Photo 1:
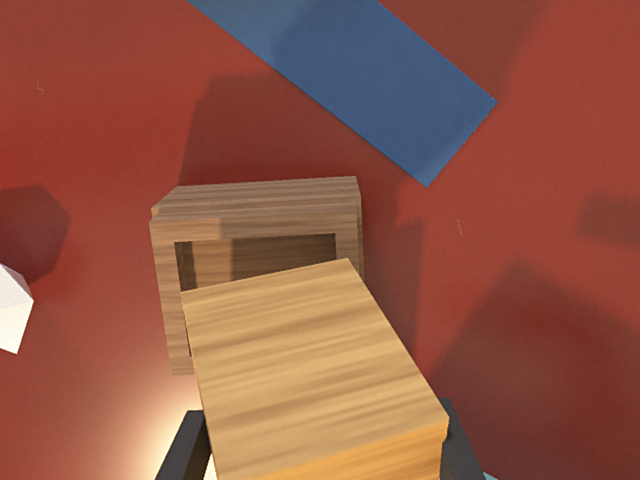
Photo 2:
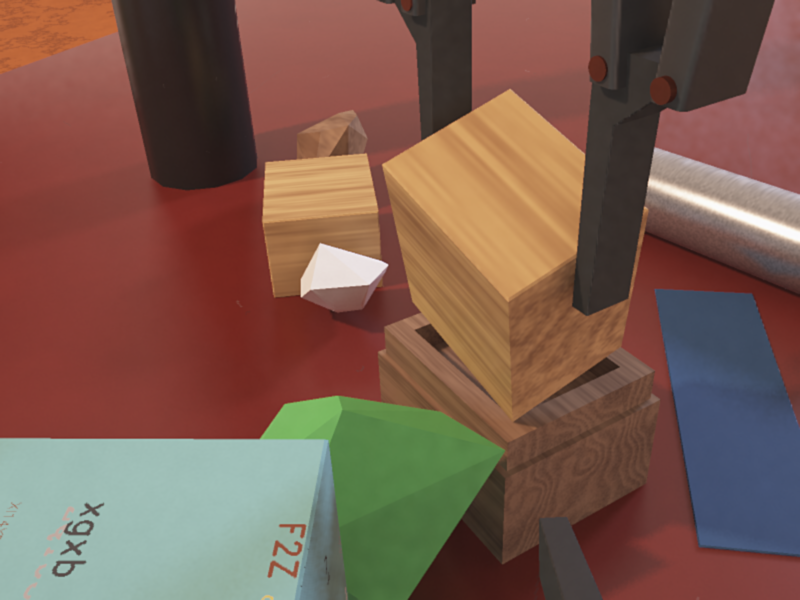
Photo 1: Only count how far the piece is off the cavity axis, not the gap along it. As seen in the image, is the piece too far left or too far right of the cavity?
Too far right
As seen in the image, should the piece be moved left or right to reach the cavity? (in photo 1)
Left
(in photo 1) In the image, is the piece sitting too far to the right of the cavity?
Yes
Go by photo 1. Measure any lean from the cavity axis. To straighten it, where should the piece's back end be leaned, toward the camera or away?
It should be leaned toward the camera.
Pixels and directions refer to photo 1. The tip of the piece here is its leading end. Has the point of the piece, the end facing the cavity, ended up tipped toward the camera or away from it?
Toward the camera
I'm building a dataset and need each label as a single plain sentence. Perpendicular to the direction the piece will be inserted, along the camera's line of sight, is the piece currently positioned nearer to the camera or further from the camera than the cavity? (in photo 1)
It is positioned further from the camera.
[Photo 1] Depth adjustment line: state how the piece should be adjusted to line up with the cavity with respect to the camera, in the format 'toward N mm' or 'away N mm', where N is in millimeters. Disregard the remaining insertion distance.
toward 2.3 mm
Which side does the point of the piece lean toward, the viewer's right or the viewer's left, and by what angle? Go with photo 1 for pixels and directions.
The viewer's left, 22°
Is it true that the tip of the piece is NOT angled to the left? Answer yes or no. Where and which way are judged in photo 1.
no
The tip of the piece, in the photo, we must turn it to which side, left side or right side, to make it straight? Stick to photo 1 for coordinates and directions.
right
